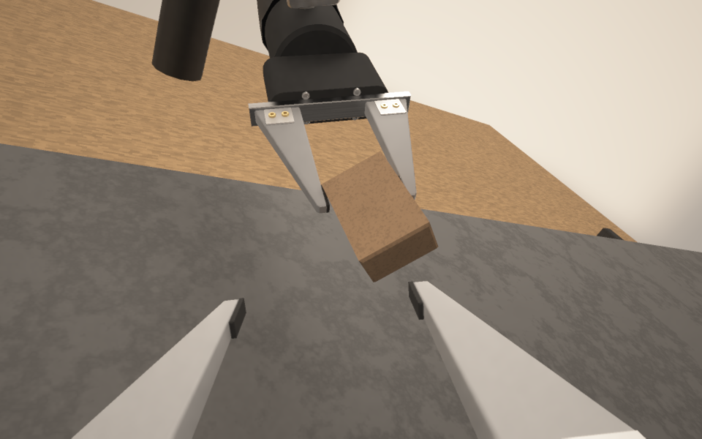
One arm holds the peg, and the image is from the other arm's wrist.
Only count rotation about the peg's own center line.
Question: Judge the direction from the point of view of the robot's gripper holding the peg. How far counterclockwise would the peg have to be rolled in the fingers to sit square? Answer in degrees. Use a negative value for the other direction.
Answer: 24
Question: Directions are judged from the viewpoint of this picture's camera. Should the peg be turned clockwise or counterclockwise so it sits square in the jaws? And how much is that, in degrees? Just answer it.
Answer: Clockwise, 24°
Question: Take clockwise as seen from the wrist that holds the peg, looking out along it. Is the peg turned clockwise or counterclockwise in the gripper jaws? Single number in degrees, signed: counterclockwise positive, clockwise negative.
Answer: -24
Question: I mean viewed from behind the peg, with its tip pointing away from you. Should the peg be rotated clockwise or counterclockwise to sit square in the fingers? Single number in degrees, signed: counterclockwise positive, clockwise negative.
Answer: 24
